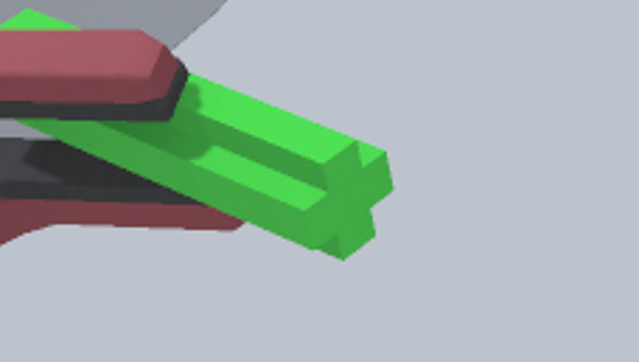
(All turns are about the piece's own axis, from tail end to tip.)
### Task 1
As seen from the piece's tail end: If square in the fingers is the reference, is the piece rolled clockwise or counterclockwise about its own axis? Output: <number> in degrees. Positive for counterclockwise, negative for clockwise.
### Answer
21
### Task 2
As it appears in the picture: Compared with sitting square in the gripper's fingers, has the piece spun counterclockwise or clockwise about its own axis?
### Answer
clockwise
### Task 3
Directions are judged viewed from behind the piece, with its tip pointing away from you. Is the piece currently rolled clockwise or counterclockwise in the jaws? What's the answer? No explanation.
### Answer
counterclockwise
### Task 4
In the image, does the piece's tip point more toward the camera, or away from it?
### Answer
toward
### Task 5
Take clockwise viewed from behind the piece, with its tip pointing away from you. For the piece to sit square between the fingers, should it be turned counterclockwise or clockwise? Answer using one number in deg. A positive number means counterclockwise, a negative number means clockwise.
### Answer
-21
